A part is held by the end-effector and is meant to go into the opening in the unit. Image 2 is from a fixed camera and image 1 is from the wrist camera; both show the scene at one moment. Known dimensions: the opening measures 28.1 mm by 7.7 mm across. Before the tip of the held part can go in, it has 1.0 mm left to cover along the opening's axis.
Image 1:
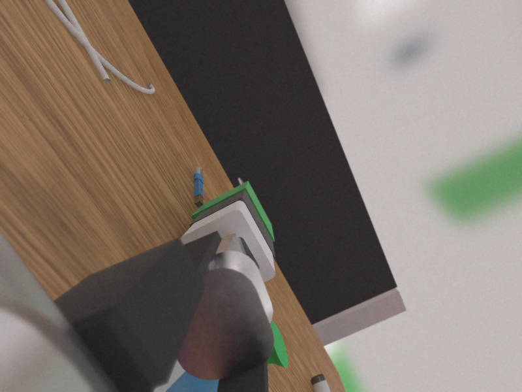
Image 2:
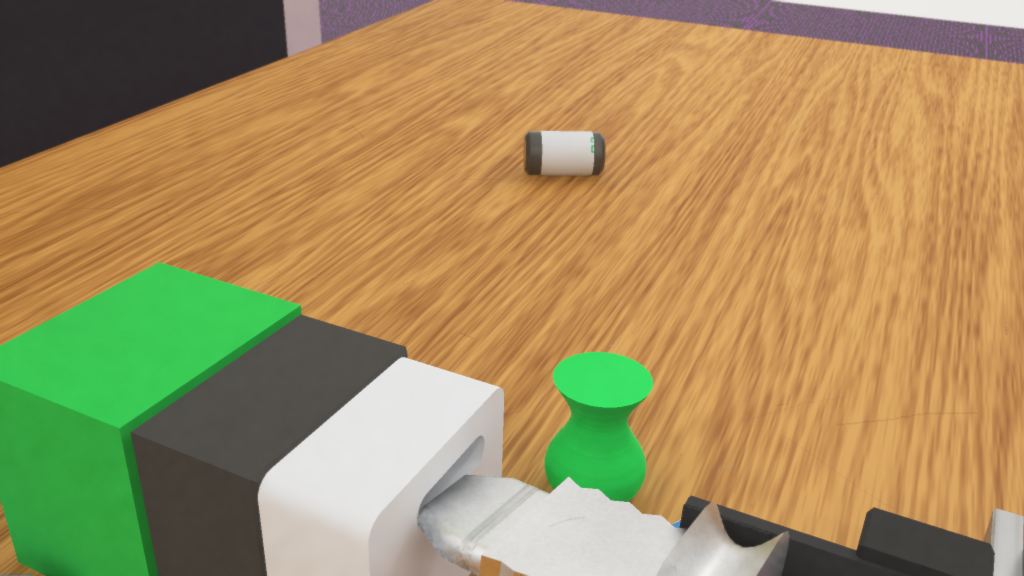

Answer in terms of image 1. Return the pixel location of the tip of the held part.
(240,250)
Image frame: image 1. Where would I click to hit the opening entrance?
(246,255)
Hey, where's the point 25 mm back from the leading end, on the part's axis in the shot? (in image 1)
(234,268)
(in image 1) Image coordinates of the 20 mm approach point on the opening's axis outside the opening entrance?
(244,272)
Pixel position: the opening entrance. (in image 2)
(452,479)
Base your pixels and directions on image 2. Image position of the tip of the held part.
(444,499)
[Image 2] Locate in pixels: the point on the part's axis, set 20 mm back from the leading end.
(527,538)
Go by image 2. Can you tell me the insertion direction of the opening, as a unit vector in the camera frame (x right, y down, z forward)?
[-0.89, -0.24, 0.39]
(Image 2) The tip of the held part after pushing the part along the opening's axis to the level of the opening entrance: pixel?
(439,498)
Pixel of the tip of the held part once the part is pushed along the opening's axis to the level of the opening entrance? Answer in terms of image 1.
(240,249)
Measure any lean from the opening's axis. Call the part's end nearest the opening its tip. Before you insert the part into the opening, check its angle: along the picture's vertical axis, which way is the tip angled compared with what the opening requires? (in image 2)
Up
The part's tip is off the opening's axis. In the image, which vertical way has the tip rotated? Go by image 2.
Up
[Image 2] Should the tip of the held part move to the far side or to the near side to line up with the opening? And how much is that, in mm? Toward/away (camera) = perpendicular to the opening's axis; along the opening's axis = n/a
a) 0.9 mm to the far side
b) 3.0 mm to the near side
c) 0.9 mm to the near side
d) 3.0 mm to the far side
d
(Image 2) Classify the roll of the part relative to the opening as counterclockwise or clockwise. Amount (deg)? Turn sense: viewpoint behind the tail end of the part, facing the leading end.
clockwise, 7 deg
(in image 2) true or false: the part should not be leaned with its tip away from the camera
true
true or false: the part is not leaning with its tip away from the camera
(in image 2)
false
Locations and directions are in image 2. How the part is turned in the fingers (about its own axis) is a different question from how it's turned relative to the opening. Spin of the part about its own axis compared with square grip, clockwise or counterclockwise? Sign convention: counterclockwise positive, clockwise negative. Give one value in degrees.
-3
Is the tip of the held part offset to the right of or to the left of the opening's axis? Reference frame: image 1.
left
